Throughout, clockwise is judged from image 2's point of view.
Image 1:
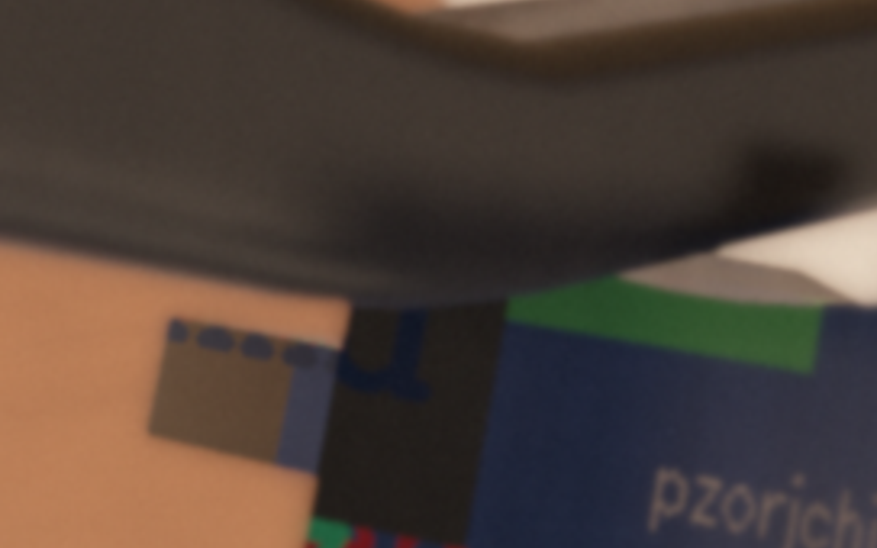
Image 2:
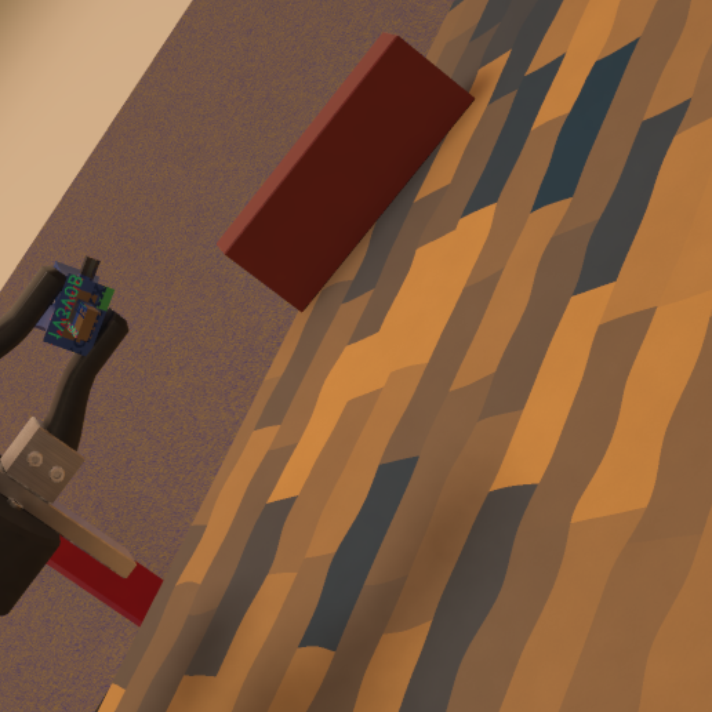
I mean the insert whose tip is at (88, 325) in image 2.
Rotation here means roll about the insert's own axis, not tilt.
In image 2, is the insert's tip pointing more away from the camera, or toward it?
toward
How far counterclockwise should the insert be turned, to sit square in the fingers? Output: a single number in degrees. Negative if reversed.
-16
